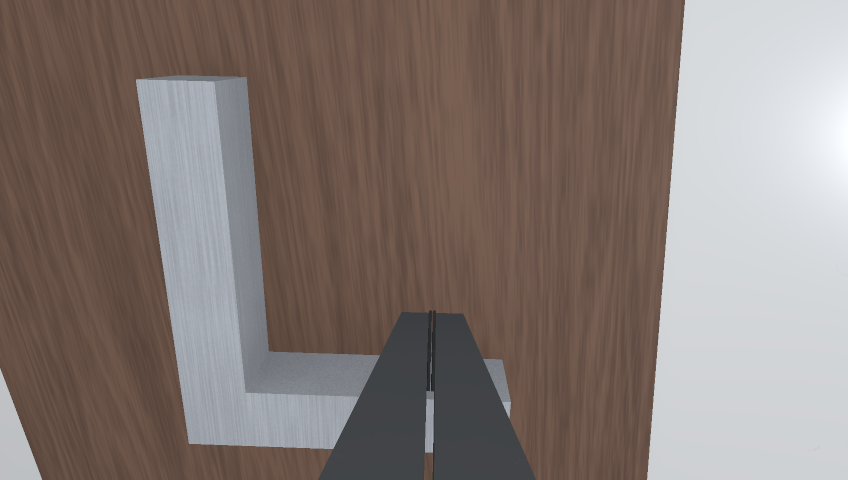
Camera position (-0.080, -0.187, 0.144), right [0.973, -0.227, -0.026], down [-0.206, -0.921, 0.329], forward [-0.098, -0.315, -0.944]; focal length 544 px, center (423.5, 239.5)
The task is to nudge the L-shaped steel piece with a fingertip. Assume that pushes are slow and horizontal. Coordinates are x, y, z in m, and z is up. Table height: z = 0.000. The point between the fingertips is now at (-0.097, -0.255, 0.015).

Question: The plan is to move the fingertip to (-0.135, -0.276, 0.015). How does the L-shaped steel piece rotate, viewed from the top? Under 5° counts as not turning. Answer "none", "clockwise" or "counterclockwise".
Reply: clockwise
